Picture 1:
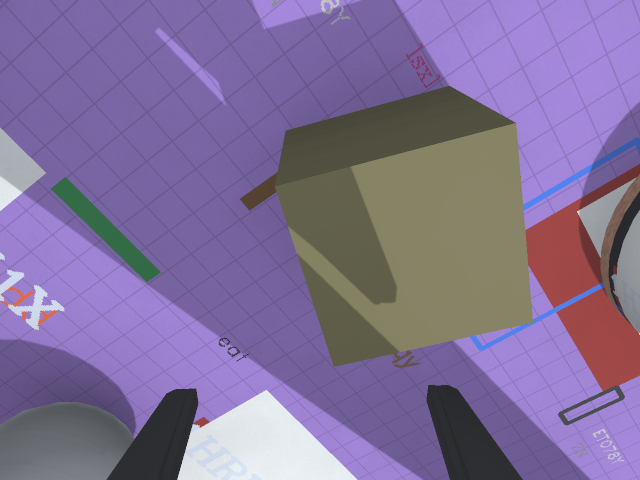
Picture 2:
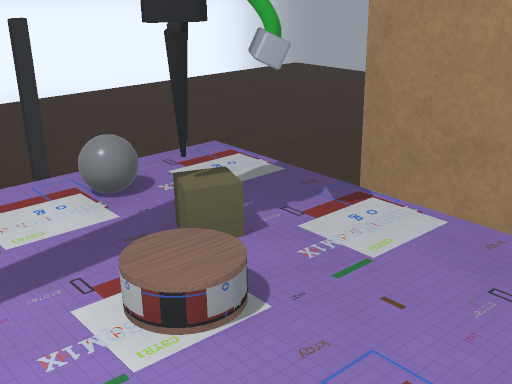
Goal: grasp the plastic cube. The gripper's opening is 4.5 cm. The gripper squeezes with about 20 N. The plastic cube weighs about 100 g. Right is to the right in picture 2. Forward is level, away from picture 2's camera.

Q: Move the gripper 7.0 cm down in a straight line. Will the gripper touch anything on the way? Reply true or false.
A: true
